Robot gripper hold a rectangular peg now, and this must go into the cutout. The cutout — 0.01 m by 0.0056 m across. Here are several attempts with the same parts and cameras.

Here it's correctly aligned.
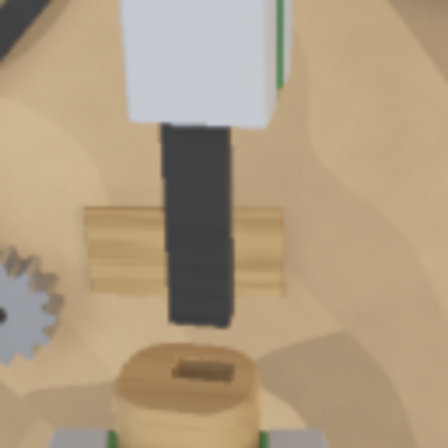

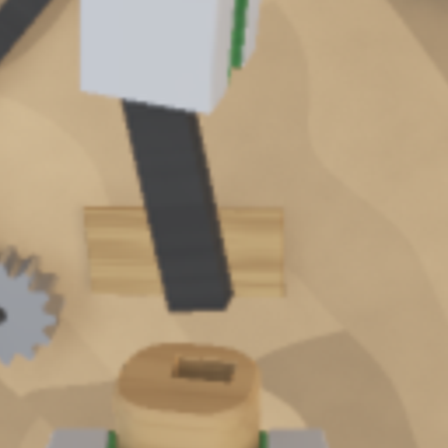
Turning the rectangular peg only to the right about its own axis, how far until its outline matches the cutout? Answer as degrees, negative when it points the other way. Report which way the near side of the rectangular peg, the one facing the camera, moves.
3
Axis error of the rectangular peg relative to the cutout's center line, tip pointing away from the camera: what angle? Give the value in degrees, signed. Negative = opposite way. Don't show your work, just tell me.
-6
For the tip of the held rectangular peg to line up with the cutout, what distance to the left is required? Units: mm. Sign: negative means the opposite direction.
0
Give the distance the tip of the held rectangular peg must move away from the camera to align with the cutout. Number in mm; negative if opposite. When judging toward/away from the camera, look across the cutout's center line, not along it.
0
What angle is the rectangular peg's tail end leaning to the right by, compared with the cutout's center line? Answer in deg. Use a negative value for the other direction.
-9
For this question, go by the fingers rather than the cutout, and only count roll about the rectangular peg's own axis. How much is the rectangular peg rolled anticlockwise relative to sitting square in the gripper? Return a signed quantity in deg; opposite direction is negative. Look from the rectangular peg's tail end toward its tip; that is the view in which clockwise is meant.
1
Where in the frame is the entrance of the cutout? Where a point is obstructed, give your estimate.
(204, 369)
